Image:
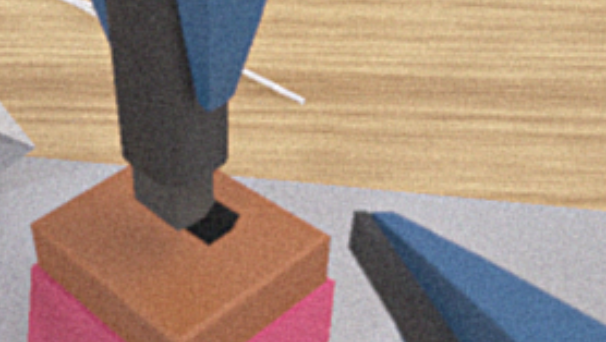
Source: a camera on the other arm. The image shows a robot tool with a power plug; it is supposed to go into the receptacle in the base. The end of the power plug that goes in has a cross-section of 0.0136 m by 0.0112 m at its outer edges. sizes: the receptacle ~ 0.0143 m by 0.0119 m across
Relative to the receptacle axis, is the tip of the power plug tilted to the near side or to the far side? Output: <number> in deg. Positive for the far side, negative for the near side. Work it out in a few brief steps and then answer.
If it were straight, the power plug would be seen about 49° from end-on
It's seen about 49° from end-on
Its tail end leans 49 - 49 = 0°
=> 0
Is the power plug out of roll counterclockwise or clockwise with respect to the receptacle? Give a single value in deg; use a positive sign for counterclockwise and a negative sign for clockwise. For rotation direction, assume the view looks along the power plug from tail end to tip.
-3
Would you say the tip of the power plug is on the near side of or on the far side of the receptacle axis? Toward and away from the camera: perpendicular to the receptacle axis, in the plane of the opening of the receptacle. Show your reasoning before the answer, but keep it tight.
Tip at [177, 203], receptacle at [205, 217]
Gap along the axis ≈ 12.6 mm
Pushed straight in, it lands at [179, 248]
Its miss has a component of 30.4 px to the near side
Scale that way ≈ 3.16 px/mm
Offset = 30.4 / 3.16 = 9.6 mm
=> Near side
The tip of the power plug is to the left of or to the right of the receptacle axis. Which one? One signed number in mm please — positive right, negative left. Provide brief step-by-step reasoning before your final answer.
Tip at [177, 203], receptacle at [205, 217]
Gap along the axis ≈ 12.6 mm
Pushed straight in, it lands at [179, 248]
Its miss has a component of 26.4 px left
Scale that way ≈ 4.71 px/mm
Offset = 26.4 / 4.71 = 5.6 mm
=> -5.6
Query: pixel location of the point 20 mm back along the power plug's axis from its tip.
[172, 122]
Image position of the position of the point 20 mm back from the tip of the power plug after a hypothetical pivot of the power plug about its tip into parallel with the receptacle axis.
[172, 122]
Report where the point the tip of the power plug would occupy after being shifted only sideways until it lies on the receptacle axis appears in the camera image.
[203, 172]
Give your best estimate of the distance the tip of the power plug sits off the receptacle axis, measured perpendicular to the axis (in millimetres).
11.1
